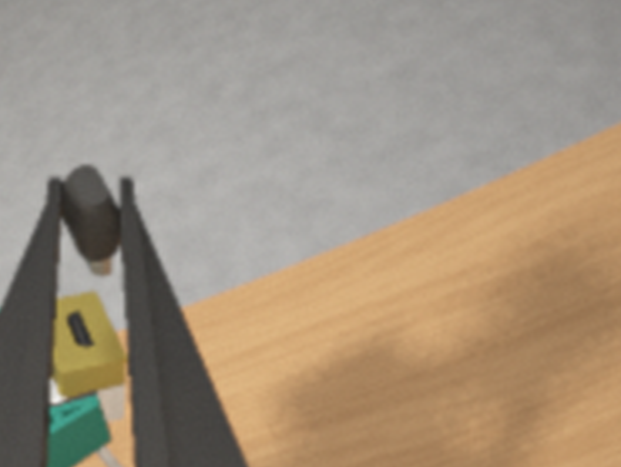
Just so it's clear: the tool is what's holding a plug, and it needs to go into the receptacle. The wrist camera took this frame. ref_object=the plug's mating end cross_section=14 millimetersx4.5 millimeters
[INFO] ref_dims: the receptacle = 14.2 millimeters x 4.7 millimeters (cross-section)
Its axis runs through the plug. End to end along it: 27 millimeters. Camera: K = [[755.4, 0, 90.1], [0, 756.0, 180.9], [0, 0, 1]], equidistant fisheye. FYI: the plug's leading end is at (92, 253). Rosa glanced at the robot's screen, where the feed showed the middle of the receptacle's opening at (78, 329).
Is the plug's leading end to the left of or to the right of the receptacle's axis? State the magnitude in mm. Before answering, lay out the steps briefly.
Leading end at (92, 253), receptacle at (78, 329)
Gap along the axis ≈ 29.1 mm
Pushed straight in, it lands at (92, 342)
Its miss has a component of 13.6 px right
Scale that way ≈ 3.86 px/mm
Offset = 13.6 / 3.86 = 3.5 mm
=> Right, 3.5 mm

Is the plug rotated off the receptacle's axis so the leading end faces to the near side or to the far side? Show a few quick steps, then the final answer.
If it were straight, the plug would be seen about 52° from end-on
It's seen about 32° from end-on
Its rear end leans 52 - 32 = 20° to the near side, so its leading end points to the far side
=> Far side

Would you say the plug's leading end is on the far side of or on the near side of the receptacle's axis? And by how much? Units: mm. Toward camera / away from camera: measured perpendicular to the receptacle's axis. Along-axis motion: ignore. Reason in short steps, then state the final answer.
Leading end at (92, 253), receptacle at (78, 329)
Gap along the axis ≈ 29.1 mm
Pushed straight in, it lands at (92, 342)
Its miss has a component of 13.0 px to the near side
Scale that way ≈ 2.69 px/mm
Offset = 13.0 / 2.69 = 4.8 mm
=> Near side, 4.8 mm

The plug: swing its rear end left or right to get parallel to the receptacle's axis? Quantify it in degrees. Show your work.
Leading end at (92, 253)
20 mm back along its center line: (90, 203)
If it were straight, that would be at (91, 181)
The difference has a component of 2.0 px left
At about 4.66 px/mm, that's 2.0 / 4.66 = 0.4 mm
Its rear end leans asin(0.4 / 20) = 1° that way, so its leading end points right
=> Right, 1°

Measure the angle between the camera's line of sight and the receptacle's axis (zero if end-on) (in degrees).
46°

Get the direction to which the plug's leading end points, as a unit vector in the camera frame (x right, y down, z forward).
[0.02, 0.61, 0.79]

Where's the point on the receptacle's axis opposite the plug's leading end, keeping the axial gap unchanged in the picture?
(77, 241)
